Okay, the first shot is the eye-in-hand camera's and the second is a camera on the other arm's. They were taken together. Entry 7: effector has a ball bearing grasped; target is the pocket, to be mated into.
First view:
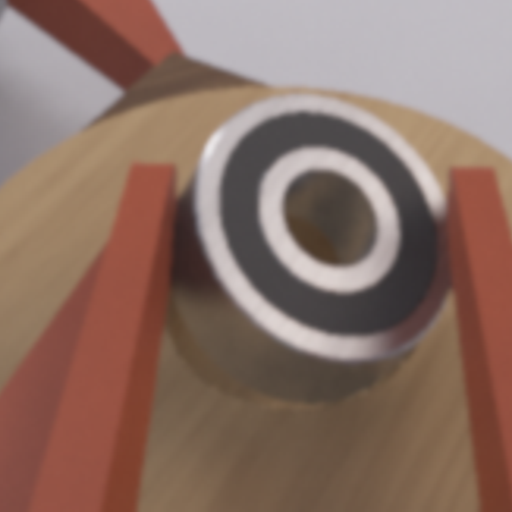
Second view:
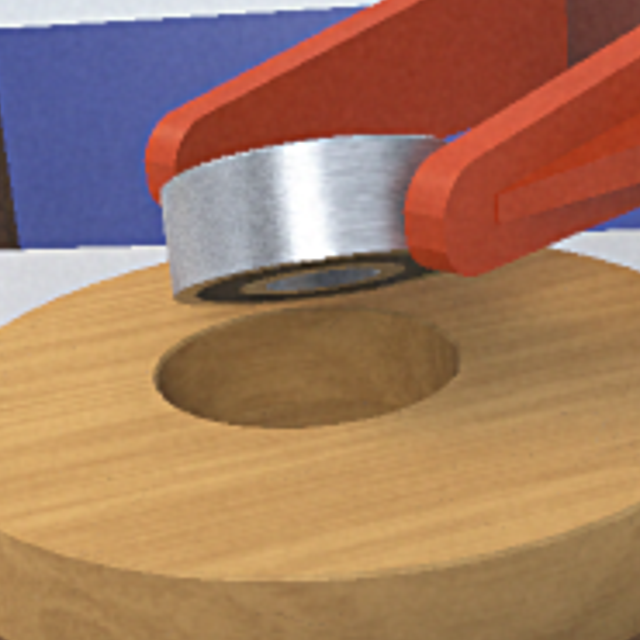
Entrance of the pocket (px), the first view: [295, 296]
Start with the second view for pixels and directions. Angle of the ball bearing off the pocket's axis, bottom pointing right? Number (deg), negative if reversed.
+3
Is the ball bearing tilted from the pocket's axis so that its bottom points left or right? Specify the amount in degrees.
Right, 3°
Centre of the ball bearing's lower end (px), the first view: [294, 263]
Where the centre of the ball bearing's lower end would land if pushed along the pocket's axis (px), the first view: [293, 317]
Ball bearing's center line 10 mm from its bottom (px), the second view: [310, 188]
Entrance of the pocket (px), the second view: [306, 362]
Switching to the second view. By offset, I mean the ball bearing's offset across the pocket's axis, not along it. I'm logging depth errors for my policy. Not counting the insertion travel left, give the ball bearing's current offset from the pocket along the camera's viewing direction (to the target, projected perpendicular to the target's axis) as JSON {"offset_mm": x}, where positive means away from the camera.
{"offset_mm": 2.4}
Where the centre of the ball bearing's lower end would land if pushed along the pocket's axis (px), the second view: [327, 352]
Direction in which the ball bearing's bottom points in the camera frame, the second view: [0.12, 0.99, -0.08]
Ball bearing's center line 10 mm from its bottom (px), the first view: [324, 223]
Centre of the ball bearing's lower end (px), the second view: [322, 279]
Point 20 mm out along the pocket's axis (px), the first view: [295, 167]
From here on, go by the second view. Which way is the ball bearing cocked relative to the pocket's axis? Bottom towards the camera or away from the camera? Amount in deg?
Towards, 28°
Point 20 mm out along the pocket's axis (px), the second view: [292, 184]
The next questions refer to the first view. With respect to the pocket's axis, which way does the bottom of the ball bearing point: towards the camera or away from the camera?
Away
